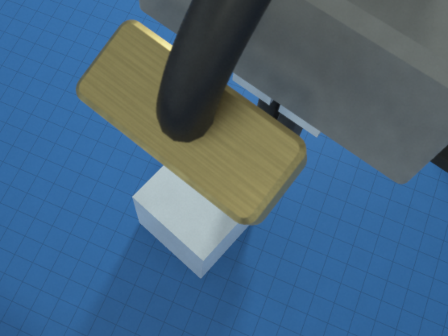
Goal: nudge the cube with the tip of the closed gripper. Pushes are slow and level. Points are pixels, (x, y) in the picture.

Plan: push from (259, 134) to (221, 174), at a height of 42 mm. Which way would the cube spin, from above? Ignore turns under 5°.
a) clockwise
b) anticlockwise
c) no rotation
c
